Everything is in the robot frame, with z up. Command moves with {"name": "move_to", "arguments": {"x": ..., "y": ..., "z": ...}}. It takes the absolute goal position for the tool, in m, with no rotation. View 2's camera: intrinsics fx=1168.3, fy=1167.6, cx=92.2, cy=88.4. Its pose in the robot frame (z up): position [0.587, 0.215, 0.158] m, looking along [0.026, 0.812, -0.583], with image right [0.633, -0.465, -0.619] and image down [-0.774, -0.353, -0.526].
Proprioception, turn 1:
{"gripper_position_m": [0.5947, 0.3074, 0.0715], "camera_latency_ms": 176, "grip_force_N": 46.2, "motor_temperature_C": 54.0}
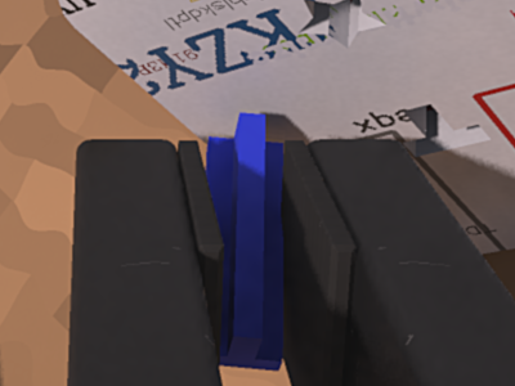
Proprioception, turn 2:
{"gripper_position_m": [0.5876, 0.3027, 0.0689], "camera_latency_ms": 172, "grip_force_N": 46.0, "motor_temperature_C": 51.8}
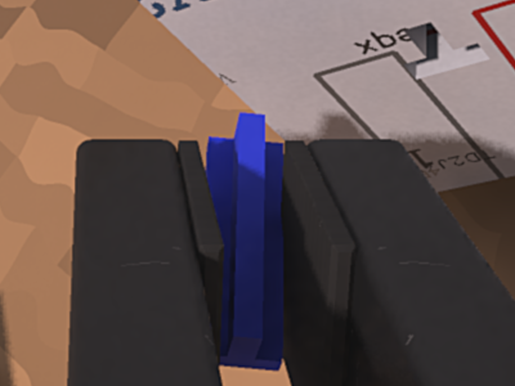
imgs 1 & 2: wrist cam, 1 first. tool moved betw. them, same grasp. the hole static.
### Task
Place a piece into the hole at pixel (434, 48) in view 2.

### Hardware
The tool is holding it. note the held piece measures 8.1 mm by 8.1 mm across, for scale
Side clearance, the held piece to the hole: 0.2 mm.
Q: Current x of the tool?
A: 0.5876

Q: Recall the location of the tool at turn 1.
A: [0.5947, 0.3074, 0.0715]

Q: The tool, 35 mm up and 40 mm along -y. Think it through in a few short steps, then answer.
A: Now at [0.5876, 0.3027, 0.0689]
Move by [0.0000, -0.0400, 0.0350]
x: 0.5876 + 0.0000 = 0.5876
y: 0.3027 - 0.0400 = 0.2627
z: 0.0689 + 0.0350 = 0.1039
Answer: {"name": "move_to", "arguments": {"x": 0.5876, "y": 0.2627, "z": 0.1039}}
